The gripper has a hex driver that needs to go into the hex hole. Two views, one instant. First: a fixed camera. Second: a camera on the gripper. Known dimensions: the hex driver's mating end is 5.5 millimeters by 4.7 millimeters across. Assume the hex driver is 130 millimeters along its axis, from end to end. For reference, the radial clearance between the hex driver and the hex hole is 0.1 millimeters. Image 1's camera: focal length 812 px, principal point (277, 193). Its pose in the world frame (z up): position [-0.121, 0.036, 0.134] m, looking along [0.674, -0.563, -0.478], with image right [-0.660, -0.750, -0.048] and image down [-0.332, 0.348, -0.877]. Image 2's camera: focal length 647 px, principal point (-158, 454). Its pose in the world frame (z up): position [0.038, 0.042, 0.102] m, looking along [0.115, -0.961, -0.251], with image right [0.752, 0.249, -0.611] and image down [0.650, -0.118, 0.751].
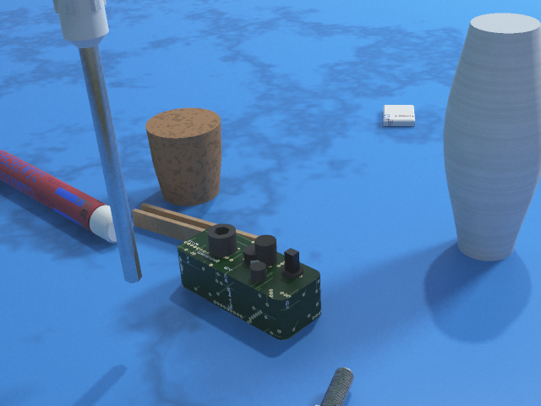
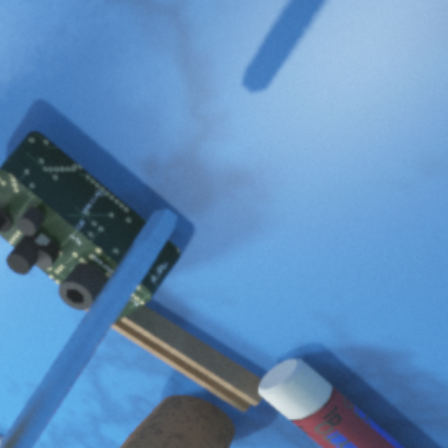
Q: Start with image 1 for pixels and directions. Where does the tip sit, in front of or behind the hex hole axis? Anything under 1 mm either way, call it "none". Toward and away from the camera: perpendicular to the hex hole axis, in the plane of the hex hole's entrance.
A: In front
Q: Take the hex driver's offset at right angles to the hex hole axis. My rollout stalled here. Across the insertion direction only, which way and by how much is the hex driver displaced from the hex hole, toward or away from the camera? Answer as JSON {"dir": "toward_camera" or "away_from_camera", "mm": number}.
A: {"dir": "toward_camera", "mm": 25}
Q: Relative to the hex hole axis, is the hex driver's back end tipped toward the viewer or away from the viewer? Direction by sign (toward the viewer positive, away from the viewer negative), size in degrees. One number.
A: -2
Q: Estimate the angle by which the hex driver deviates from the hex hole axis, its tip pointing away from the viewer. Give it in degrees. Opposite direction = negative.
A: -2
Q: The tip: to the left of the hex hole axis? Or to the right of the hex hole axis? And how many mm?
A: Left, 30 mm
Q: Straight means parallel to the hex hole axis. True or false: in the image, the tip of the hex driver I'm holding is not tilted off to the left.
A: True
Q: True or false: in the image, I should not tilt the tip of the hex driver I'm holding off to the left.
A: False
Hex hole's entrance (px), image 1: (221, 230)
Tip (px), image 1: (133, 279)
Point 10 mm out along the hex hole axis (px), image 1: (219, 205)
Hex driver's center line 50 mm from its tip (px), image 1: (105, 132)
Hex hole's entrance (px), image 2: (75, 296)
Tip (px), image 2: (165, 217)
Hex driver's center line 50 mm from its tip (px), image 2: (45, 401)
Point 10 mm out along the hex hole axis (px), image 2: (55, 322)
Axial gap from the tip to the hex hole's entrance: 1 mm
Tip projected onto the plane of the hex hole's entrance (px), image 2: (169, 213)
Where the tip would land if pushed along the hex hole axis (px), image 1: (134, 283)
